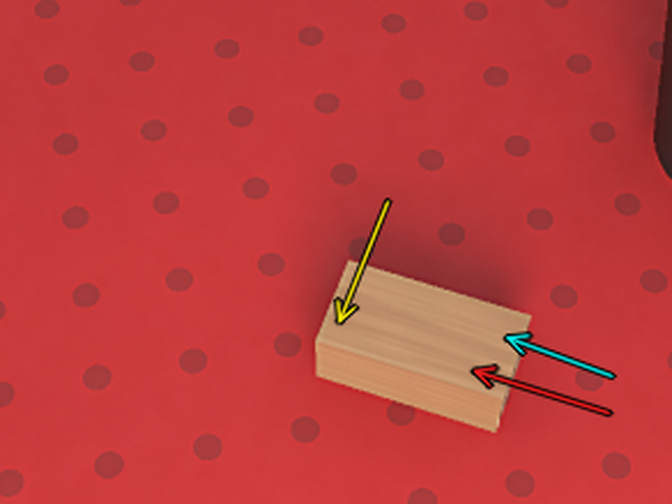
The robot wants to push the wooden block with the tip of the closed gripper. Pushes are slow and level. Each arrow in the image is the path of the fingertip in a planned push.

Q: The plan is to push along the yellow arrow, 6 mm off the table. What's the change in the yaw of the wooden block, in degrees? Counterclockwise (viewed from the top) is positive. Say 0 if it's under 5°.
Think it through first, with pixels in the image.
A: The push goes from (388, 201) to (339, 321).
In the image, it goes mostly down.
The center of mass is at (422, 346). Projected to the push's height, it's at (421, 351).
The push's line passes left of the center of mass.
Pushing down, left of the center of mass, turns it counterclockwise.
Answer: 45
